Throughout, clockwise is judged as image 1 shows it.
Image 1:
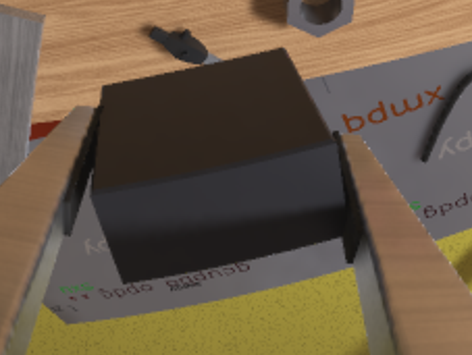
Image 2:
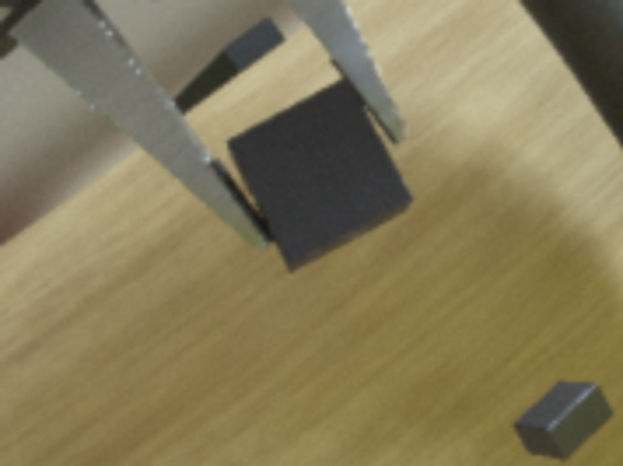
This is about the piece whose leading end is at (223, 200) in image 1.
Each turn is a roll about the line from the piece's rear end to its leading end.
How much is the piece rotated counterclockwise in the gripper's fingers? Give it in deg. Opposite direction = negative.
8
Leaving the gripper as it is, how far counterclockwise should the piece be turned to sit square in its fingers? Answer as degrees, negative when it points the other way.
-8
